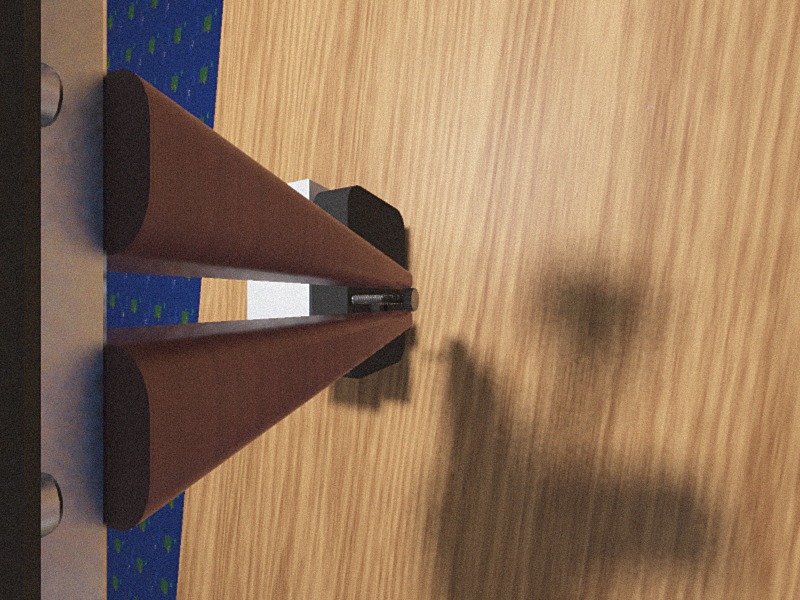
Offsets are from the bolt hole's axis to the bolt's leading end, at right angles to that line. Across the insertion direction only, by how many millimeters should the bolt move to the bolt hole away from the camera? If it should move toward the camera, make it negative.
+33.4 mm
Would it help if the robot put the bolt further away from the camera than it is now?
Yes
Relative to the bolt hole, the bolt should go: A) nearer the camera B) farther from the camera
B
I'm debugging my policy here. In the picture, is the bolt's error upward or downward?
Upward
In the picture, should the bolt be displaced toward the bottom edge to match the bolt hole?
Yes
